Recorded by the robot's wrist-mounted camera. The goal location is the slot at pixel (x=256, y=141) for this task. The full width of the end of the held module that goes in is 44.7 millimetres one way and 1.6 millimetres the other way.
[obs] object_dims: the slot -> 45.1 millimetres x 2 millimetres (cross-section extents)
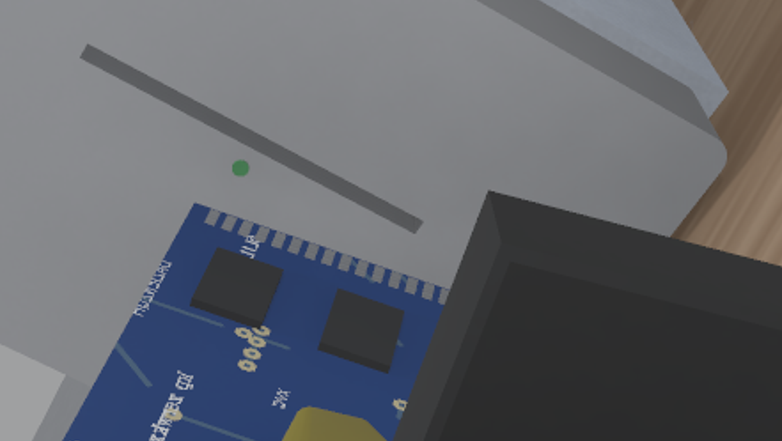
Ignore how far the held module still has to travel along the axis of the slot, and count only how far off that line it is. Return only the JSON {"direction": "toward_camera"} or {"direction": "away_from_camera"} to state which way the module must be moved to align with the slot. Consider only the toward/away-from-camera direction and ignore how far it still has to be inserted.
{"direction": "toward_camera"}
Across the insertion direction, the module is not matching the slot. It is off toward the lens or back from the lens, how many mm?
Back from the lens, 12 mm.
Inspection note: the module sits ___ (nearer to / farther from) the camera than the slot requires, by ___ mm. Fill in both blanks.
Farther from, 12 mm
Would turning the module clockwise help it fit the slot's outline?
Yes.
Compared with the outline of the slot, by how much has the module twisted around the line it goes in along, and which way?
Anticlockwise, 14°.
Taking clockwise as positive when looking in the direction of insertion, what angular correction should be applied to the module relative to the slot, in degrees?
14°
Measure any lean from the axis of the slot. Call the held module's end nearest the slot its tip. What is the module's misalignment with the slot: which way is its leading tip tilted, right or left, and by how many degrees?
Right, 11 degrees
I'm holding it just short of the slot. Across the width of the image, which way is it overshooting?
To the right.
